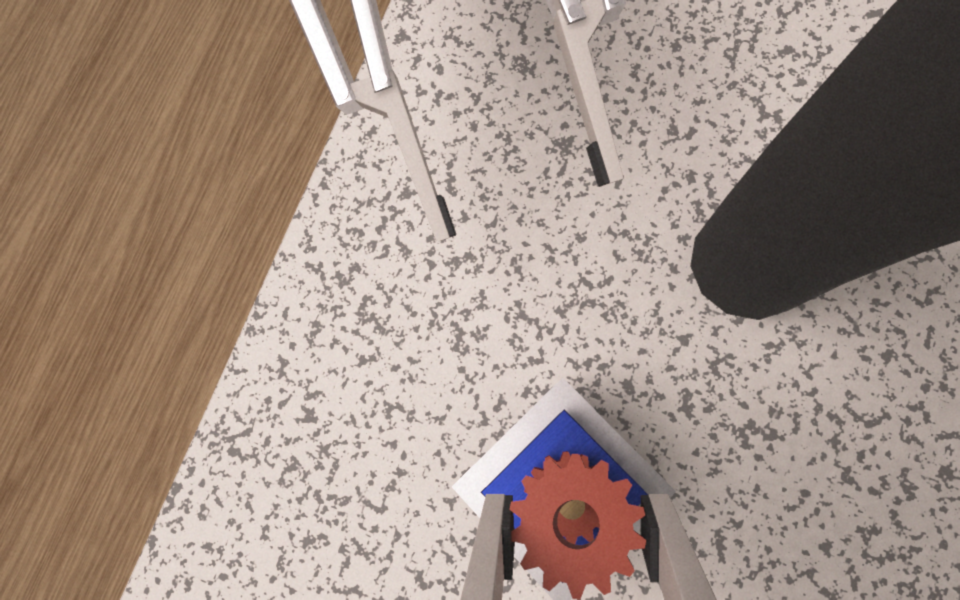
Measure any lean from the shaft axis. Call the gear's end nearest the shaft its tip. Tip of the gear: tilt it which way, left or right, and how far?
5° to the left
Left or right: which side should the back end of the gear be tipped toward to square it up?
Right
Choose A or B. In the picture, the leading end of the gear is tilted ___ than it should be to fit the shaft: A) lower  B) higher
A
